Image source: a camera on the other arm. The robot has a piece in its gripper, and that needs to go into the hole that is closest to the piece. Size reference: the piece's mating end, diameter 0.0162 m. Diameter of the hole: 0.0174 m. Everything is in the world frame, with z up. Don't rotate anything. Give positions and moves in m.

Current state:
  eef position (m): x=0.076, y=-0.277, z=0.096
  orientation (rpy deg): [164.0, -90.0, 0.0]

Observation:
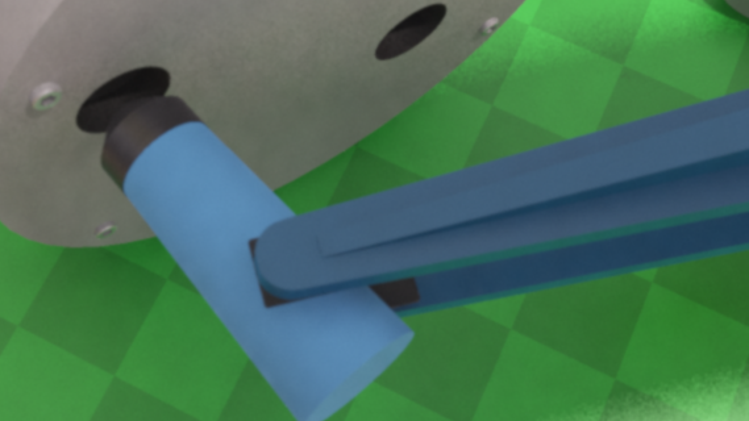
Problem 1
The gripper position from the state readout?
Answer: x=0.076, y=-0.277, z=0.096
